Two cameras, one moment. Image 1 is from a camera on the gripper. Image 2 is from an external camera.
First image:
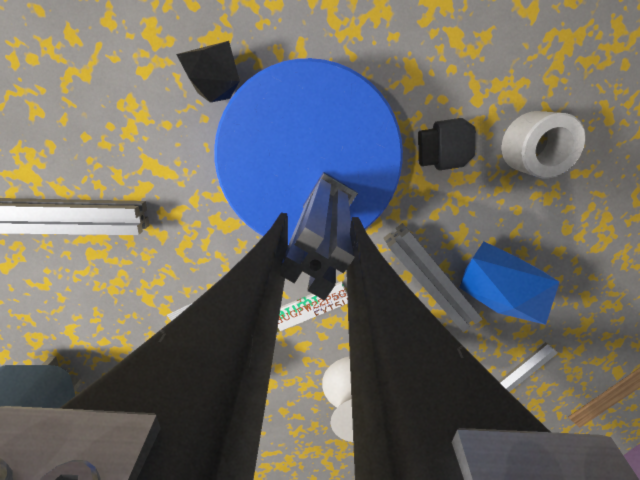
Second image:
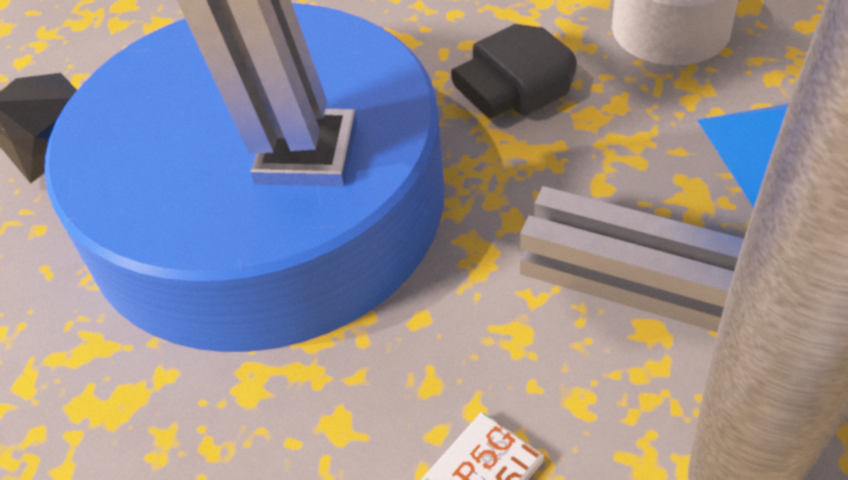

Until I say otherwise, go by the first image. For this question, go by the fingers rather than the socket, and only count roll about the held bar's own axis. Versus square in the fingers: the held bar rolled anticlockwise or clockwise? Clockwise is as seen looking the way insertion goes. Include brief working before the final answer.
Across its tip, its midline runs from (313,191) to (339,207)
Square in the fingers, that would run from (310,198) to (341,201)
So it's rolled about 28° clockwise
So: Clockwise
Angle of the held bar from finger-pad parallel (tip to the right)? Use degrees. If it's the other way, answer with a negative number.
2
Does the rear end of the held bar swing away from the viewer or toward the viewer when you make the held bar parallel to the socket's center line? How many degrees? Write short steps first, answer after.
If it were straight, the held bar would be seen about 17° from end-on
It's seen about 12° from end-on
Its rear end leans 17 - 12 = 5° toward the viewer, so its tip points away from the viewer
So: 5° away
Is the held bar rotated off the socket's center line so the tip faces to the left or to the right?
Right
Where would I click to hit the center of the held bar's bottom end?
(326,199)
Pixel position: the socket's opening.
(330,200)
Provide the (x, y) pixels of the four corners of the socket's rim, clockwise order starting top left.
(325,179), (352,195), (335,221), (309,206)
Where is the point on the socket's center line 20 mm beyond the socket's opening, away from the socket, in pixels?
(334,213)
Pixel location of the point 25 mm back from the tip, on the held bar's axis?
(324,212)
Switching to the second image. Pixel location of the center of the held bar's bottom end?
(288,127)
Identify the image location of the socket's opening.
(303,138)
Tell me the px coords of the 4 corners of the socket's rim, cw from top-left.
(276,113), (343,114), (332,164), (261,163)
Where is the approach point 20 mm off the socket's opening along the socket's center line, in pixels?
(286,68)
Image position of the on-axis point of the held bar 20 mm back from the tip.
(258,54)
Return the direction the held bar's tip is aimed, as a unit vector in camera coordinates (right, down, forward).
[0.20, 0.64, 0.74]
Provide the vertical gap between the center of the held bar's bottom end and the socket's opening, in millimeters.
3.3
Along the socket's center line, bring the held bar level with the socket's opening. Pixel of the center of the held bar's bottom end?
(291,138)
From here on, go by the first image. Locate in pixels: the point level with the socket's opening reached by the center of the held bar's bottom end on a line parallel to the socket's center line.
(325,198)
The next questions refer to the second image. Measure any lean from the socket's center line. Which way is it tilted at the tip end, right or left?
right
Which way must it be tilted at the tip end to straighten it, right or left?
left
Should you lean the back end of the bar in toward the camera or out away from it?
toward
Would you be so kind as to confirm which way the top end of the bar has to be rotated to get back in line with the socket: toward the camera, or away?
Toward
